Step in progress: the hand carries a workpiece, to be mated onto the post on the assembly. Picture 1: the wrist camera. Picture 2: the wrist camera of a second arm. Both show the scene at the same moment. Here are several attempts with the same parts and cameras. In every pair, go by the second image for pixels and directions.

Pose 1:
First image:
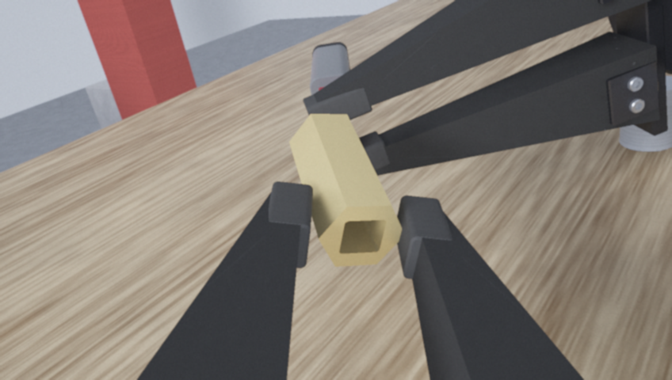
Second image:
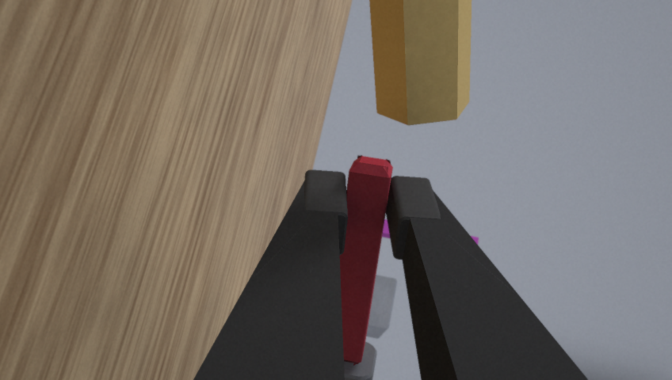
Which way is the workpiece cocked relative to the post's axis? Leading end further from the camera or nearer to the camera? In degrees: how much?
Further, 11 degrees

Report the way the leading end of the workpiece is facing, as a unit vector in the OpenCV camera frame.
[0.10, 0.87, 0.49]

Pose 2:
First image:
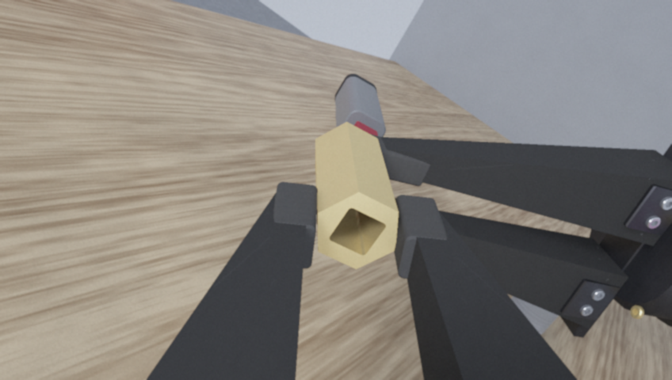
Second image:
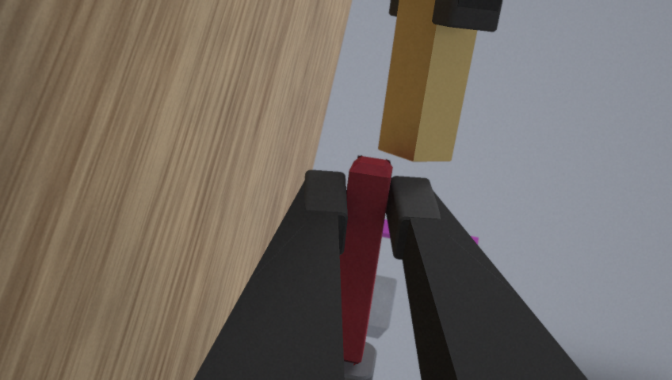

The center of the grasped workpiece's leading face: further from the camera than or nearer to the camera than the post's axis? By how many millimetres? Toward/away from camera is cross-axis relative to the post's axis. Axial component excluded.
Further, 13.8 mm

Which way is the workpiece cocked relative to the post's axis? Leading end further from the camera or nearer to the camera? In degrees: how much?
Further, 2 degrees

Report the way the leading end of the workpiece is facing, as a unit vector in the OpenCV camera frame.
[-0.11, 0.91, 0.39]

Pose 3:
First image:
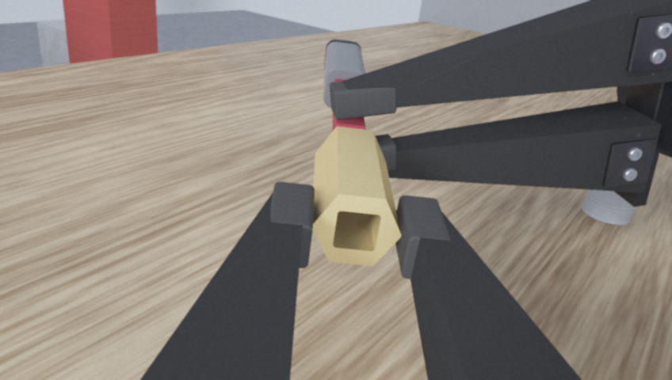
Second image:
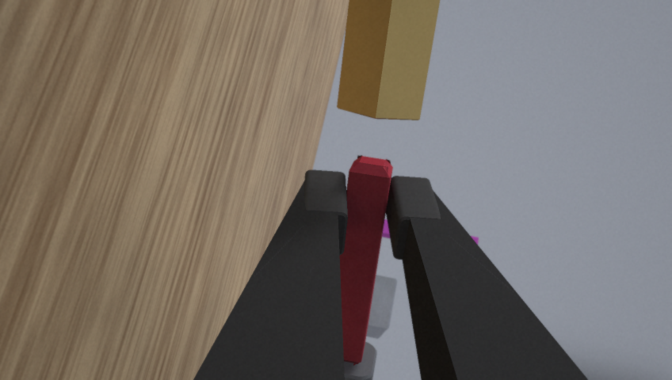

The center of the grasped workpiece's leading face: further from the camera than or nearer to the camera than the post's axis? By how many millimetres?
0.0 mm

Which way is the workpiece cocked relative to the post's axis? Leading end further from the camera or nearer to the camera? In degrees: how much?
0 degrees

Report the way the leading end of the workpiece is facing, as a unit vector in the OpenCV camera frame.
[-0.11, 0.93, 0.35]

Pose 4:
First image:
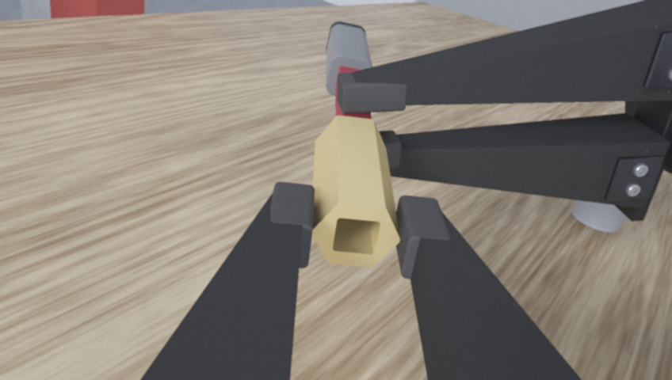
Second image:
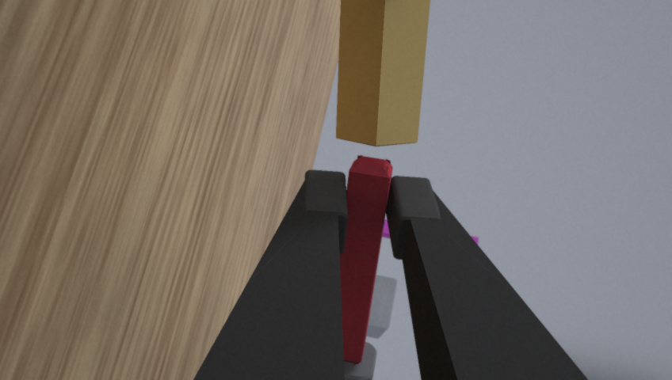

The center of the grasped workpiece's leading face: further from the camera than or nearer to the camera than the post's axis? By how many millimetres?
Further, 1.3 mm

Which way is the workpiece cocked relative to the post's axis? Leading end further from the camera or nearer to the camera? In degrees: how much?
Further, 1 degree

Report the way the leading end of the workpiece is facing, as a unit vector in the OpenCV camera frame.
[-0.04, 0.93, 0.35]

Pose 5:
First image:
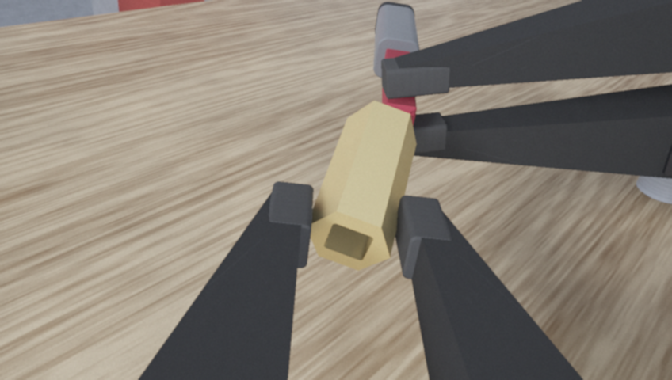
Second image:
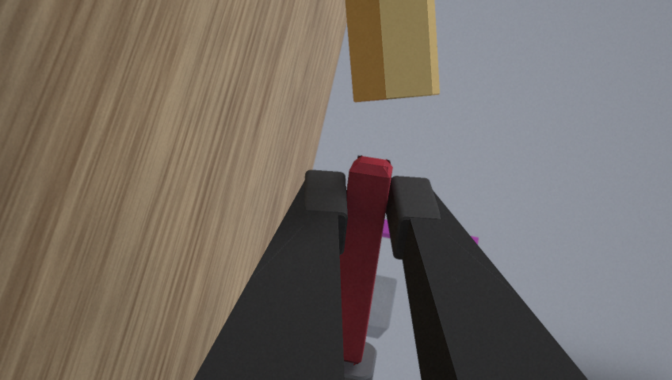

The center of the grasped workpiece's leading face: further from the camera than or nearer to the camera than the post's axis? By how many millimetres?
Further, 5.6 mm

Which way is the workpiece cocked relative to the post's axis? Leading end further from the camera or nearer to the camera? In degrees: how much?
Nearer, 9 degrees

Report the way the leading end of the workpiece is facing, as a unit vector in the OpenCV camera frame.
[0.09, 0.98, 0.18]

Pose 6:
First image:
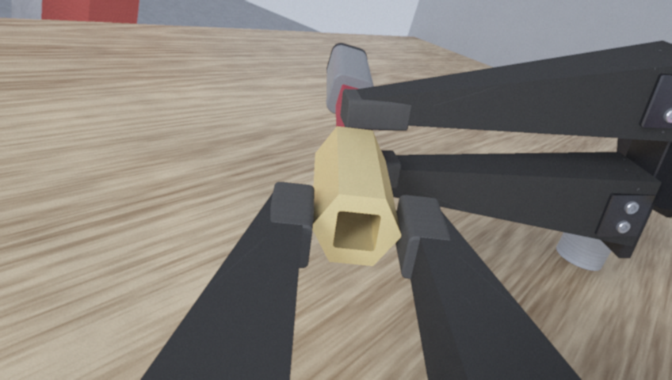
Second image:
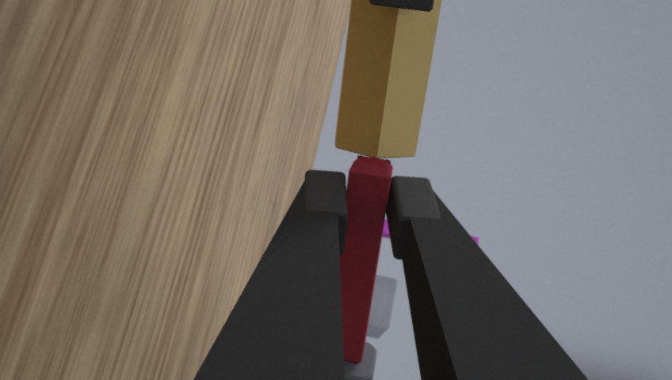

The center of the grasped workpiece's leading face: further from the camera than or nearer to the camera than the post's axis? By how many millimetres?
Further, 1.8 mm

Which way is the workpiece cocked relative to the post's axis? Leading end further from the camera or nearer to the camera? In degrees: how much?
0 degrees

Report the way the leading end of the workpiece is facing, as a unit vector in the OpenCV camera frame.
[-0.11, 0.93, 0.35]
